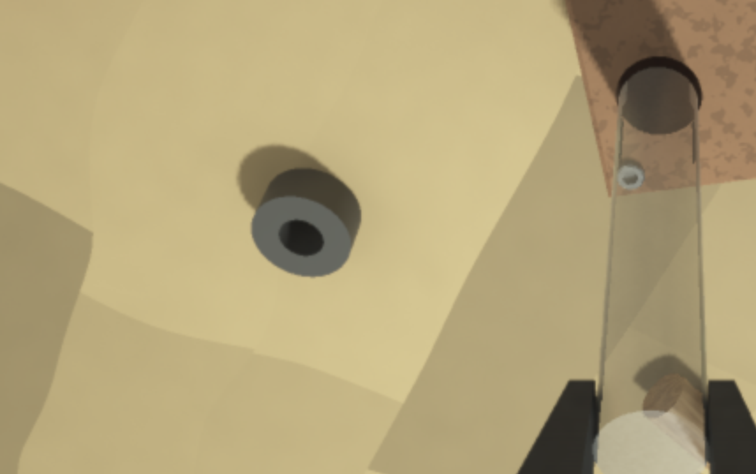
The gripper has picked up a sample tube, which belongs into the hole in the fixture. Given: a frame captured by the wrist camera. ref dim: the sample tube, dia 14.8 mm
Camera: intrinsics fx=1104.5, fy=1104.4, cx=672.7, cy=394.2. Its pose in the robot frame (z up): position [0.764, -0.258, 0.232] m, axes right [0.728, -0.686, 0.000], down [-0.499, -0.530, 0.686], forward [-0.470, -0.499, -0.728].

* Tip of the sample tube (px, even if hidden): (658, 101)
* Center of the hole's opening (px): (658, 96)
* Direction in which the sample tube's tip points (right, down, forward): [0.00, -0.69, 0.73]
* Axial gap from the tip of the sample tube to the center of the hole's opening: 2.0 mm
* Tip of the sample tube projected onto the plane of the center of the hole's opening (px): (658, 96)

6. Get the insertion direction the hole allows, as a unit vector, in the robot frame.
[0.00, 0.00, -1.00]

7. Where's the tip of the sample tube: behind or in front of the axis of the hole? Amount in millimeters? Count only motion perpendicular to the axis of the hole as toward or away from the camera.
0.0 mm

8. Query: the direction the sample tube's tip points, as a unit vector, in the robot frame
[0.00, 0.00, -1.00]

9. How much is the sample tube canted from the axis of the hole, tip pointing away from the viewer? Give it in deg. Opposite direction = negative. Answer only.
0
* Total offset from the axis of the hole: 0.1 mm
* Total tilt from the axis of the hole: 0 deg
